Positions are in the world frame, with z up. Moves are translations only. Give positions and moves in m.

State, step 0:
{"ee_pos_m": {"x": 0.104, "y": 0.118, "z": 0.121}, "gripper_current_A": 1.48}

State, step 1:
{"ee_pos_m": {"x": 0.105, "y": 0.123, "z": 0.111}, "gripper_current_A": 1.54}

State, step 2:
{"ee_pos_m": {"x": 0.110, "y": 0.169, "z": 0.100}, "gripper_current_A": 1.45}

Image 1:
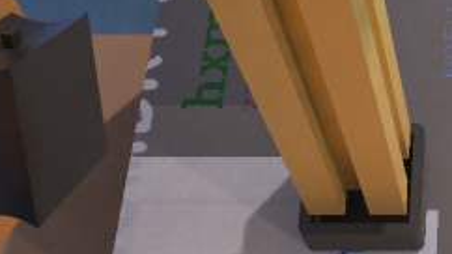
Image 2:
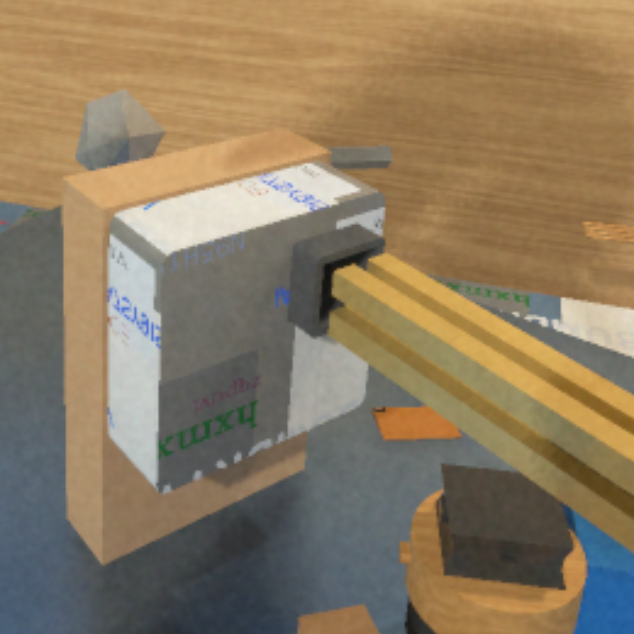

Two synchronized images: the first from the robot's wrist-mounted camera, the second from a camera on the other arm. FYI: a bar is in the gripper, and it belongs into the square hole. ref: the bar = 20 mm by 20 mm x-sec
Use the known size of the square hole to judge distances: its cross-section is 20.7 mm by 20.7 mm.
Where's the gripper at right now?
{"x": 0.110, "y": 0.169, "z": 0.100}

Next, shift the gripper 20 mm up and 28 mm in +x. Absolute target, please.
{"x": 0.138, "y": 0.169, "z": 0.120}

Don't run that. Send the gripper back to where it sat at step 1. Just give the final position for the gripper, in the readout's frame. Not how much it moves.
{"x": 0.105, "y": 0.123, "z": 0.111}
